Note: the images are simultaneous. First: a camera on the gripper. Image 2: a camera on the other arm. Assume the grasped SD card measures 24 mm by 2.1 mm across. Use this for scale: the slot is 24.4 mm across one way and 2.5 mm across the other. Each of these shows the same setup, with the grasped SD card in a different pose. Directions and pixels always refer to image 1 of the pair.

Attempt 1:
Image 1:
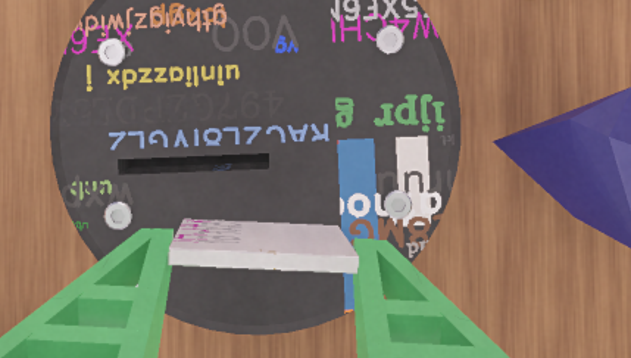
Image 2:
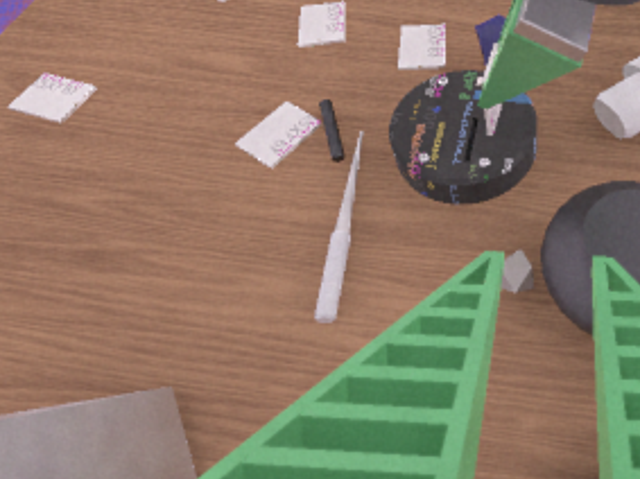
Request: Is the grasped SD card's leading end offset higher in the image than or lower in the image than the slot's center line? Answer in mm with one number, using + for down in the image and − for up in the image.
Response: 9.5
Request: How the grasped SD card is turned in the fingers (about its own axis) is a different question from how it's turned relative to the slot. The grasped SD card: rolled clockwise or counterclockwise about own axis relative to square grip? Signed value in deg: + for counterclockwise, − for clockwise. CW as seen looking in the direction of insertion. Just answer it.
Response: 0
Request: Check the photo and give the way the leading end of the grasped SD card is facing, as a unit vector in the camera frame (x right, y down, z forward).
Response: [0.01, 0.07, 1.00]

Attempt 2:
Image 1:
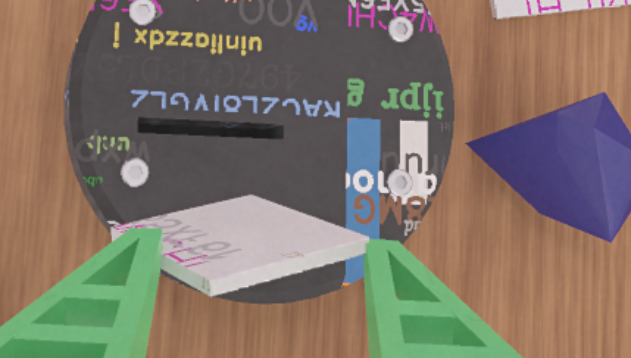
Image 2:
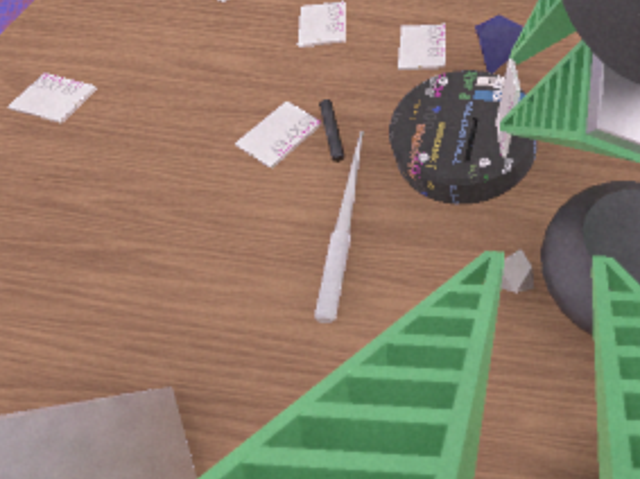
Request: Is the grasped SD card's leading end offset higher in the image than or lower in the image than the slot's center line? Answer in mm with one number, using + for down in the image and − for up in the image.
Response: 14.2
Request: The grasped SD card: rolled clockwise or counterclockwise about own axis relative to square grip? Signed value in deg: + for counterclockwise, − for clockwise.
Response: 8
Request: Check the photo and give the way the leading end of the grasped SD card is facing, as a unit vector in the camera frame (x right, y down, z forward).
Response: [-0.49, -0.04, 0.87]

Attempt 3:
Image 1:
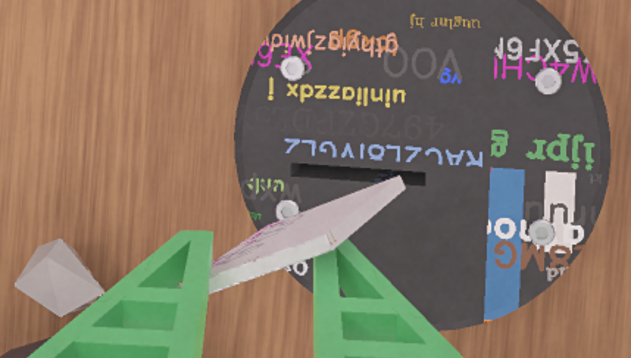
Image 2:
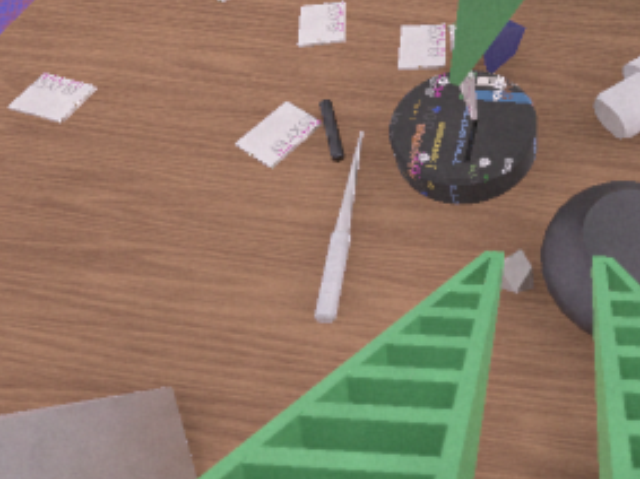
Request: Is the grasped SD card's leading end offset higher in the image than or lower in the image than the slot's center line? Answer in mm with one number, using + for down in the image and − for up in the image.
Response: 0.2
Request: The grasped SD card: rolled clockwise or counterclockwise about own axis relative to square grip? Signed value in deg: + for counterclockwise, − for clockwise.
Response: 28
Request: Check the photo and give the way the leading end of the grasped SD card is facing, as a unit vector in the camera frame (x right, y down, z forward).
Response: [0.42, -0.10, 0.90]
